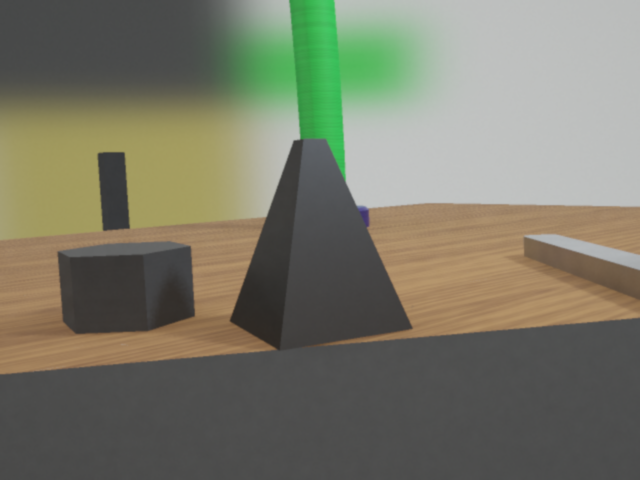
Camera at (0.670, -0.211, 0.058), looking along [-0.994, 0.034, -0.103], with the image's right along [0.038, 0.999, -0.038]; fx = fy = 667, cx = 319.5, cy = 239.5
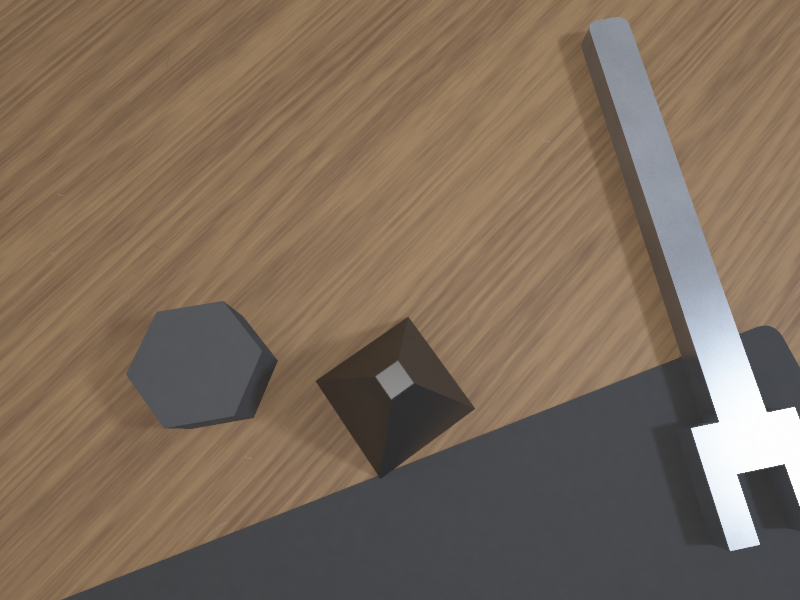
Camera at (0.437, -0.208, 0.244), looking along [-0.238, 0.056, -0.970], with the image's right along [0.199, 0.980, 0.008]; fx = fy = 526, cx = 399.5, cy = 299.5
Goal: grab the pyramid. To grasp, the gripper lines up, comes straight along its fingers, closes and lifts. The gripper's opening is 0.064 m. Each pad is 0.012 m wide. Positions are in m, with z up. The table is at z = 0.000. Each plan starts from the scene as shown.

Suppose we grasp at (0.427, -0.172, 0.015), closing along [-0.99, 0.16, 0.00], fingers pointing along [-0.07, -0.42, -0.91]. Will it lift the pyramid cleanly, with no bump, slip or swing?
No

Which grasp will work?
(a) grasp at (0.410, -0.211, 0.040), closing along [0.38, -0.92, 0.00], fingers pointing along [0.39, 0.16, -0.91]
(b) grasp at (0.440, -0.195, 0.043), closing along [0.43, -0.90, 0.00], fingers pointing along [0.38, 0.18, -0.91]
(a)
